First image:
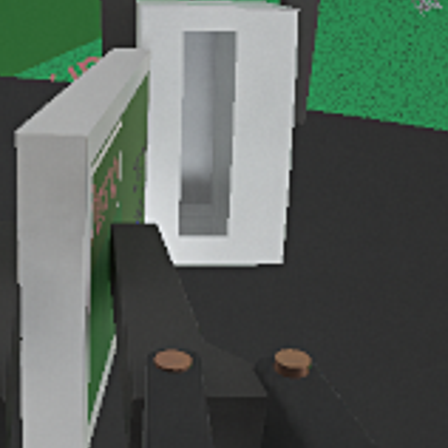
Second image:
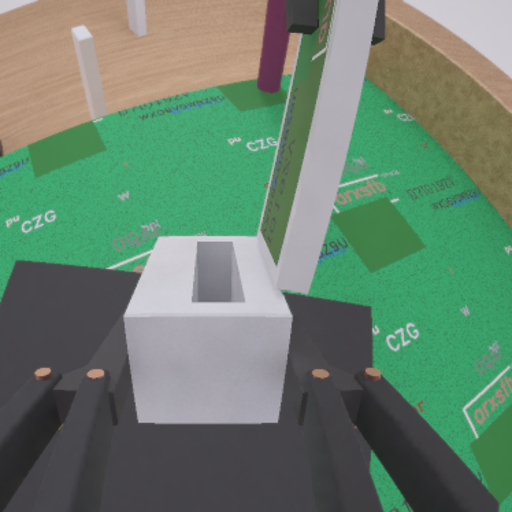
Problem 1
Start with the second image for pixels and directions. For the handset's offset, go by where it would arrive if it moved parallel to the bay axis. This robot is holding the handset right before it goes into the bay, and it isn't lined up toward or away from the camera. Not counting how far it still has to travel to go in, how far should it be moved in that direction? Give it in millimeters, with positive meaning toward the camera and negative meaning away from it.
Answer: +5.2 mm

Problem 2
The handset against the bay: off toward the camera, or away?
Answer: away

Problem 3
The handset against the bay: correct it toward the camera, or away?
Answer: toward the camera

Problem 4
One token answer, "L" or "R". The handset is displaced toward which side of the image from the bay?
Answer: R

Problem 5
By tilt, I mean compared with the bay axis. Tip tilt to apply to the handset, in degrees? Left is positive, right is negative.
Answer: -10°

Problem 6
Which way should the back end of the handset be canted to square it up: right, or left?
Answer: It should be canted left.
